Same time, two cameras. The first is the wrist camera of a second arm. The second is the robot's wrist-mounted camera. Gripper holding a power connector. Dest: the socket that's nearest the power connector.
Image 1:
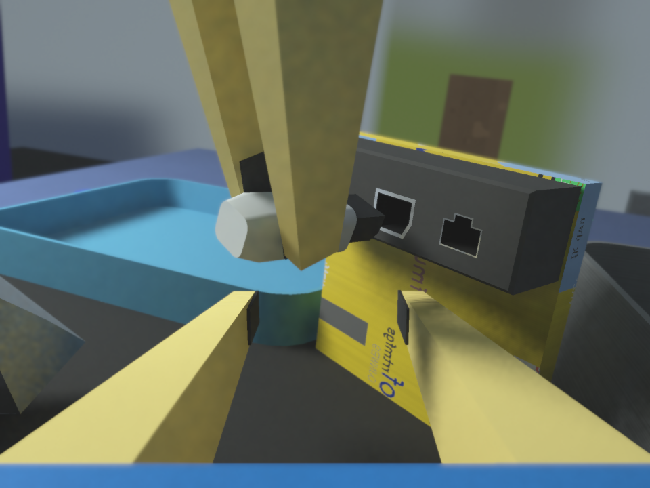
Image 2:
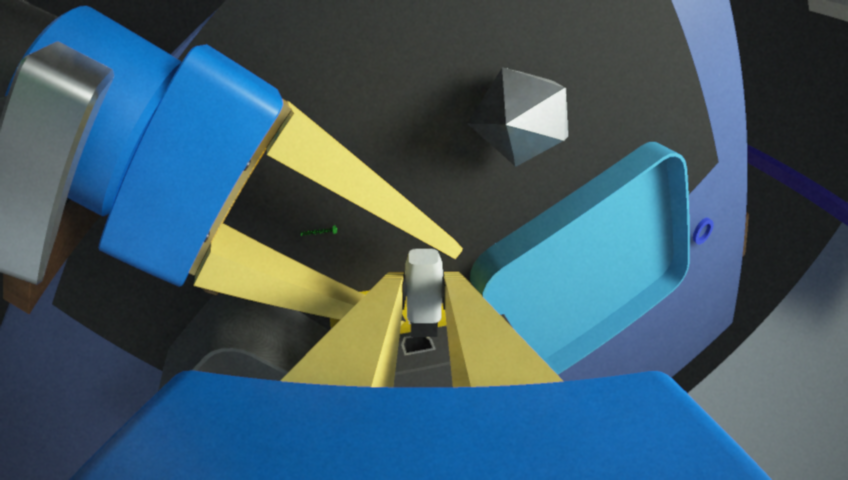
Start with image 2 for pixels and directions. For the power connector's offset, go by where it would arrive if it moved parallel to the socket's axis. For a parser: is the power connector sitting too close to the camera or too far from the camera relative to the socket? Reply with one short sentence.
It is too far from the camera.

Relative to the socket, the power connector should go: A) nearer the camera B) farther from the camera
A

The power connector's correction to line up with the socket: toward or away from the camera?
Toward

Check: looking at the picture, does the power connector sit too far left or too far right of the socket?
Too far right

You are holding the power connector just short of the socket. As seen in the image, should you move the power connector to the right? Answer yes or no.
No

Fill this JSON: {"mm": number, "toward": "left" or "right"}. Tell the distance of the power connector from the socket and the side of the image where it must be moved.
{"mm": 3.4, "toward": "left"}

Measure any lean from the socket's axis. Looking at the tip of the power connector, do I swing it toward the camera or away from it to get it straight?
Toward

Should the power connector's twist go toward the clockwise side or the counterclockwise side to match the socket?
counterclockwise
